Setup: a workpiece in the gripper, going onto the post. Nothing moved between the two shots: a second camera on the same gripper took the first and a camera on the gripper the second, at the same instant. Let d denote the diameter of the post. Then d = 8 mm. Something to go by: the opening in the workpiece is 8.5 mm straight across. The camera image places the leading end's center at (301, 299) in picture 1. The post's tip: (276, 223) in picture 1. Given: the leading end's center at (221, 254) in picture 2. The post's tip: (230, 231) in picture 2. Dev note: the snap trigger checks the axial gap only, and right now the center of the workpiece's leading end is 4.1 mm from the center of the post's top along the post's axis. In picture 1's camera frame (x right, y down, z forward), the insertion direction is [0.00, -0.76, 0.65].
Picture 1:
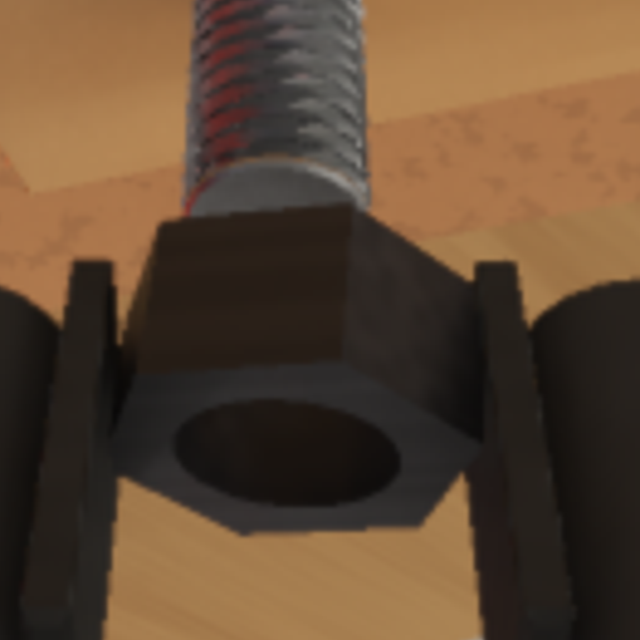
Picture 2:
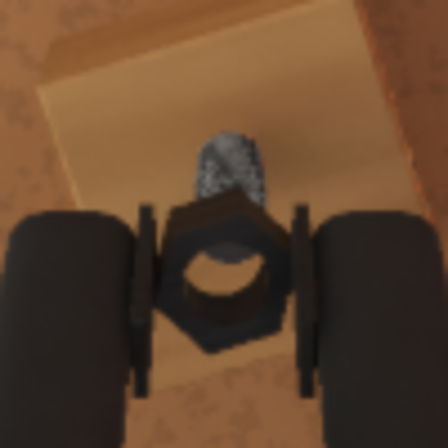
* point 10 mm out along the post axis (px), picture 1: (275, 437)
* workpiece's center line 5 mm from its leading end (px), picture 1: (290, 413)
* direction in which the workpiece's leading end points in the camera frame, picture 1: [0.08, -0.78, 0.61]
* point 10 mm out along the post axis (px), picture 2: (231, 278)
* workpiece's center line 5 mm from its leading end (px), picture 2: (225, 276)
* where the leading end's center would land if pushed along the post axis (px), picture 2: (221, 235)
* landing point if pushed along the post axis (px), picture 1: (300, 216)

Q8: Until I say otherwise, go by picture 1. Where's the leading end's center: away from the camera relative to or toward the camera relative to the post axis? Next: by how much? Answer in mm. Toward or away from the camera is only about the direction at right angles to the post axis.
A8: toward, 0.4 mm

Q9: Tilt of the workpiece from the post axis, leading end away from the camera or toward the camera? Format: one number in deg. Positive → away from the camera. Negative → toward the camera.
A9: -2

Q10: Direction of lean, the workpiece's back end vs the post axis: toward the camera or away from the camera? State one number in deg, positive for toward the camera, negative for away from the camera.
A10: -2

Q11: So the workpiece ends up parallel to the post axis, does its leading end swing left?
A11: yes

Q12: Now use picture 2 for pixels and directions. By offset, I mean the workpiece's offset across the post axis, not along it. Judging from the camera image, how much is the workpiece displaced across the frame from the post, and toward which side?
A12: 1.0 mm toward the left

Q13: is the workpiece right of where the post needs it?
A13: no
